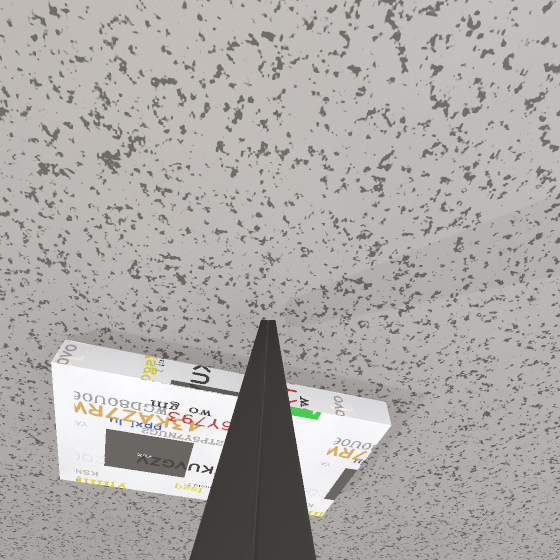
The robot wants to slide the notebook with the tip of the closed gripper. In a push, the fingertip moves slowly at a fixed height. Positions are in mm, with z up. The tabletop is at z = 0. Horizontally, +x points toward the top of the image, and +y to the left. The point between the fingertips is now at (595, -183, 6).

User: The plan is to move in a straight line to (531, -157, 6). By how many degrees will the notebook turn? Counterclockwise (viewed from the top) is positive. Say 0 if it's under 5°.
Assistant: 0
